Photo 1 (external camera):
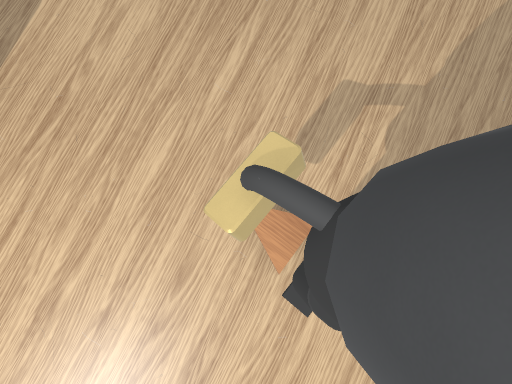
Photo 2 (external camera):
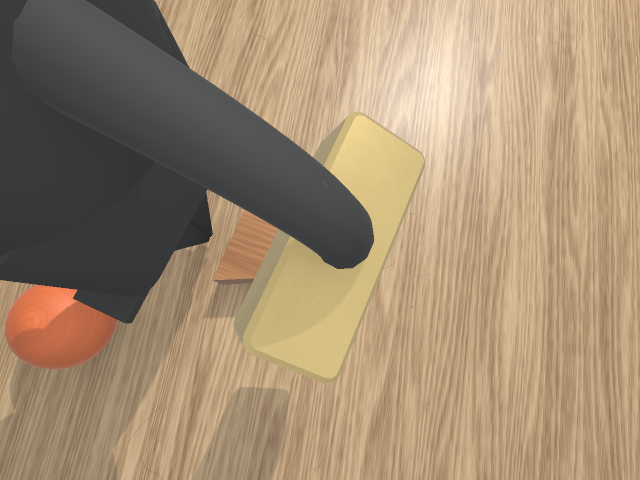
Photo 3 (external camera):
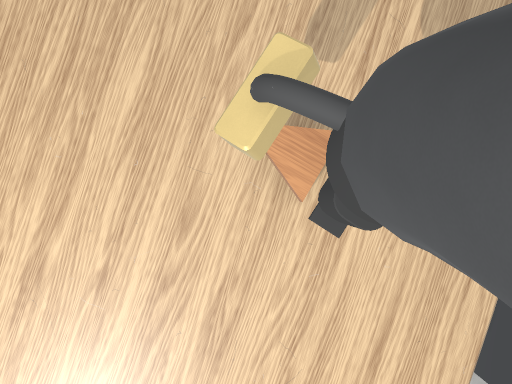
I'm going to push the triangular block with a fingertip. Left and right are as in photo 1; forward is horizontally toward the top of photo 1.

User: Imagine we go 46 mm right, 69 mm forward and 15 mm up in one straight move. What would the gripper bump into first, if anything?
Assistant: Nothing
